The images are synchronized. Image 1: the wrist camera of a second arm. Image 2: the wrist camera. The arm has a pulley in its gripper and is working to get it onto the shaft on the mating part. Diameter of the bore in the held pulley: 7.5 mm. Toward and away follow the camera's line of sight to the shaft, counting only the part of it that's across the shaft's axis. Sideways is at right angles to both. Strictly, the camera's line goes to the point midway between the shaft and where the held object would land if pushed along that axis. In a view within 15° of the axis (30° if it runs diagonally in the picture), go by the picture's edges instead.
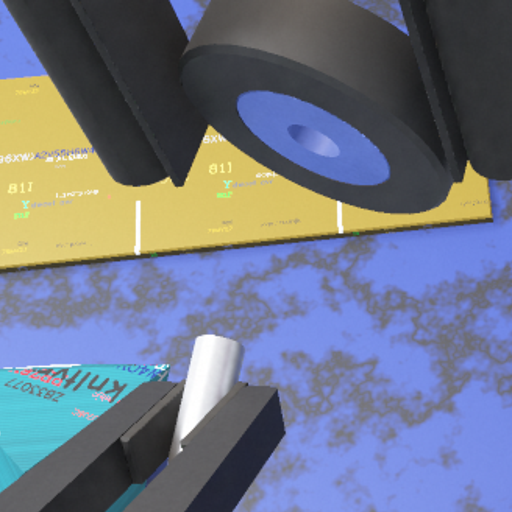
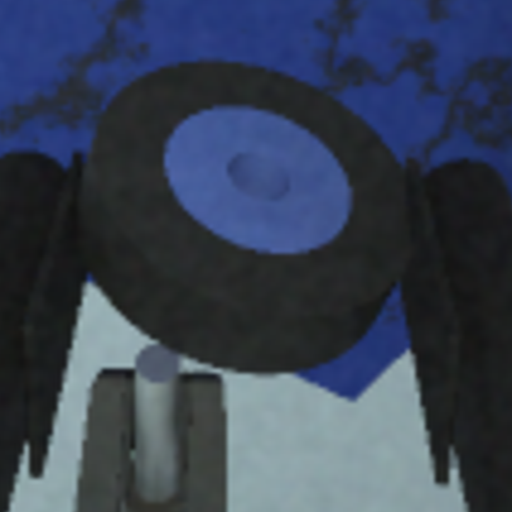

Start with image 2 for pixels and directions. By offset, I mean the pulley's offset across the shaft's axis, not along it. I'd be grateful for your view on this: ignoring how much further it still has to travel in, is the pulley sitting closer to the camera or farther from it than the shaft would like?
closer

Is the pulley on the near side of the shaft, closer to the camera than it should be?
Yes

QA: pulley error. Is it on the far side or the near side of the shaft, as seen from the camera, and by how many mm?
Near side, 3 mm

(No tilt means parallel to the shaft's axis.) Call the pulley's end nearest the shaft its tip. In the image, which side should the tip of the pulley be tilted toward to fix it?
Right

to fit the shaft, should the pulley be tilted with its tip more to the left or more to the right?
right

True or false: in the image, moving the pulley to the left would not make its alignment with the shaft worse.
True

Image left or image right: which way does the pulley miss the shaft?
Image right
